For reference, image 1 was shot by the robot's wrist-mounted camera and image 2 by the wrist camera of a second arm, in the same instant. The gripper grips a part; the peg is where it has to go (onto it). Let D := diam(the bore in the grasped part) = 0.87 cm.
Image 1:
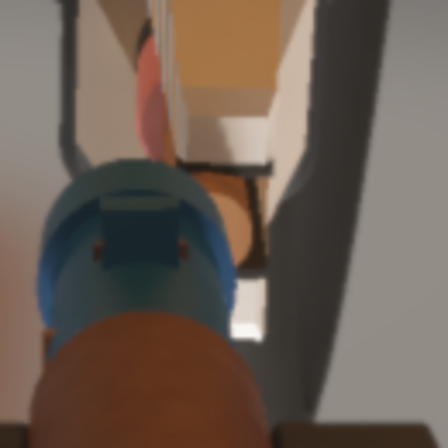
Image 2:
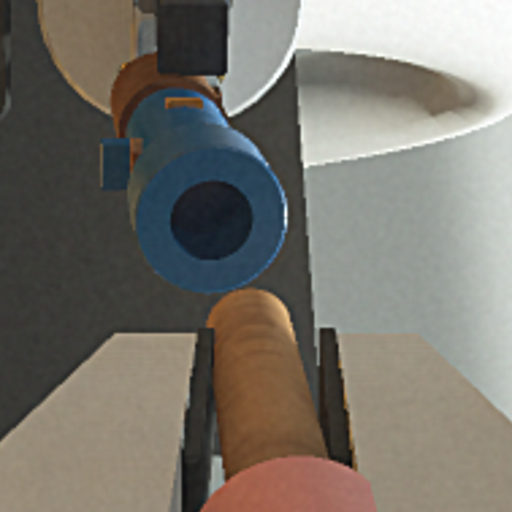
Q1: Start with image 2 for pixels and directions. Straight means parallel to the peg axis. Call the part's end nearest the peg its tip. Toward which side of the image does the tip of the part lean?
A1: Right
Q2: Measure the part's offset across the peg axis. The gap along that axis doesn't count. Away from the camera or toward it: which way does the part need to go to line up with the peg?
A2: away
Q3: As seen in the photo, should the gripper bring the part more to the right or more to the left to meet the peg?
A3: It should bring it more to the right.
